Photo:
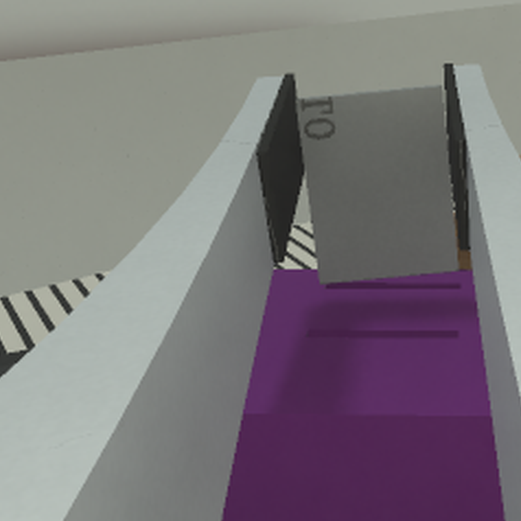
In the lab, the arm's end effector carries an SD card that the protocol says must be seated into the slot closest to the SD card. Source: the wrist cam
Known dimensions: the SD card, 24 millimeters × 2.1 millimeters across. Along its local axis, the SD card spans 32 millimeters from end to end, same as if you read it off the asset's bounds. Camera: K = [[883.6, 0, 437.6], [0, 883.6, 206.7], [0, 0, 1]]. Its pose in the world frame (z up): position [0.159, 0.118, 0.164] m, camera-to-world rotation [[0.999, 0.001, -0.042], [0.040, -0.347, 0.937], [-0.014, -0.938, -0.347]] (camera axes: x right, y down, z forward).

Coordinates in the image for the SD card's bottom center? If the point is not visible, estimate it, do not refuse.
(389, 276)

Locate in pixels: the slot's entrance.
(392, 286)

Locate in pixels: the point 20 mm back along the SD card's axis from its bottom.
(377, 163)

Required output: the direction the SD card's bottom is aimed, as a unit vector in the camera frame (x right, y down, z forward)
[0.09, 0.96, 0.25]

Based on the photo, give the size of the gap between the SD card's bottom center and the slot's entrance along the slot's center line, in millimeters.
4

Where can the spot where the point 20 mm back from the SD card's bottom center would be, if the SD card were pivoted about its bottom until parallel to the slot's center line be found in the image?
(385, 165)

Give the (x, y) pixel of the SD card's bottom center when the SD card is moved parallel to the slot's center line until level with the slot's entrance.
(390, 298)

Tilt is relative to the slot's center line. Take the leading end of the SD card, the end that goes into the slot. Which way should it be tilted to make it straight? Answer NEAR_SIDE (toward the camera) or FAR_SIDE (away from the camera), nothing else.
FAR_SIDE

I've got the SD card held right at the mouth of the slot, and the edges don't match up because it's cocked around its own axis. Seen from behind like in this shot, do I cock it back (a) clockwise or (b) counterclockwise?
a

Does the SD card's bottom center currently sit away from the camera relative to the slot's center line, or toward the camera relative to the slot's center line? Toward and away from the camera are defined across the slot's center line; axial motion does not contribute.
toward

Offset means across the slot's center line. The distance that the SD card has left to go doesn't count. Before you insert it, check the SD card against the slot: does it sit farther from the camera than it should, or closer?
Closer

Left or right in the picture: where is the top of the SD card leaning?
Left

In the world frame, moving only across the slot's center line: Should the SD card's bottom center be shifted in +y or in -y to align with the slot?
+y

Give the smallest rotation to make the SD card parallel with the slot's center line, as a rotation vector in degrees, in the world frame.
[6, 5, 0]

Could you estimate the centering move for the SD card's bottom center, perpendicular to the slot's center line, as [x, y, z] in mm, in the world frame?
[-0.1, 5.2, 0.0]
